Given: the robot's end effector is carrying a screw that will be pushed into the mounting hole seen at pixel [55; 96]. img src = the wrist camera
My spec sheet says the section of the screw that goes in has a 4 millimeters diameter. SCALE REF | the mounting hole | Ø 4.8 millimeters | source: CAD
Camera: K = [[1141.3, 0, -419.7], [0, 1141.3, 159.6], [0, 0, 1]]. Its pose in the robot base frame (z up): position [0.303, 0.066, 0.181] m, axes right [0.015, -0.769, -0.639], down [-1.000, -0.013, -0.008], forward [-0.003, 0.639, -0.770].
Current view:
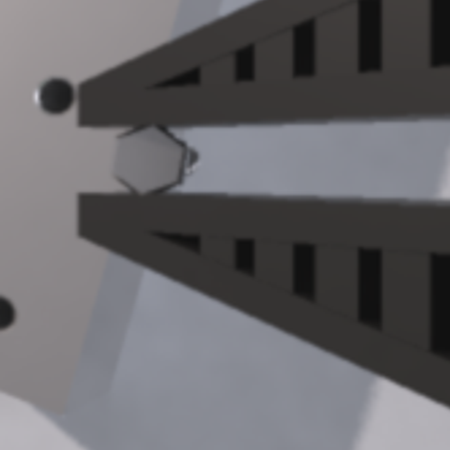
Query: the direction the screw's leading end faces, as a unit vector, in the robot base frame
[0.01, 0.12, -0.99]
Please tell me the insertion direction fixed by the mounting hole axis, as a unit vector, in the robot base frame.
[0.00, 0.00, -1.00]
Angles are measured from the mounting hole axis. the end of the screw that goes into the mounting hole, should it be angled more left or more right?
right
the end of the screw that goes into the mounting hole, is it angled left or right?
left
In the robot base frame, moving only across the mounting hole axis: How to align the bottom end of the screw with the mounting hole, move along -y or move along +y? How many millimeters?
18.4 mm +y
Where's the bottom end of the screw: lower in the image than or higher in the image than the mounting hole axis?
Lower
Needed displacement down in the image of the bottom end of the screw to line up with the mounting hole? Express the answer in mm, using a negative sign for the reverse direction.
-8.8
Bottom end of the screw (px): (180, 160)
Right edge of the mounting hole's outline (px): (74, 95)
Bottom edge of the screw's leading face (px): (180, 177)
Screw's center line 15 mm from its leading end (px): (165, 160)
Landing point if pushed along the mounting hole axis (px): (207, 160)
